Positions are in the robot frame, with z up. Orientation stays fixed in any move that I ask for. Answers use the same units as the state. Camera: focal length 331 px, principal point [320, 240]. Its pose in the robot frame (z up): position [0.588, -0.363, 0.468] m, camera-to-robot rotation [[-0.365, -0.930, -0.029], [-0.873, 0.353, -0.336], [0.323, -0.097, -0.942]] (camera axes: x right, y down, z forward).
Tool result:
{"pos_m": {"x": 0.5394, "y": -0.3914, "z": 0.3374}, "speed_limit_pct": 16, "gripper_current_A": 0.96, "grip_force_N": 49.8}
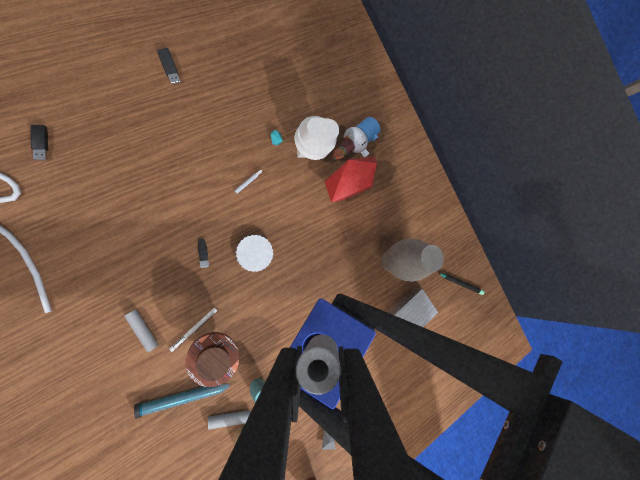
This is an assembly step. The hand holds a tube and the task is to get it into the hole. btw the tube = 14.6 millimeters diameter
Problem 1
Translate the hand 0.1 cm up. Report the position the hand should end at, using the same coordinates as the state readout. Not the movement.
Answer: {"x": 0.5394, "y": -0.3914, "z": 0.3384}
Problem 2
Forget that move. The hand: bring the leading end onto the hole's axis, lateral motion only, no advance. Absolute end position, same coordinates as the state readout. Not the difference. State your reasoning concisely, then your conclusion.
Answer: Now at {"x": 0.5394, "y": -0.3914, "z": 0.3374}
Move by {"x": 0.0004, "y": 0.0023, "z": -0.0007}
x: 0.5394 + 0.0004 = 0.5398
y: -0.3914 + 0.0023 = -0.3891
z: 0.3374 - 0.0007 = 0.3367
=> {"x": 0.5398, "y": -0.3891, "z": 0.3367}
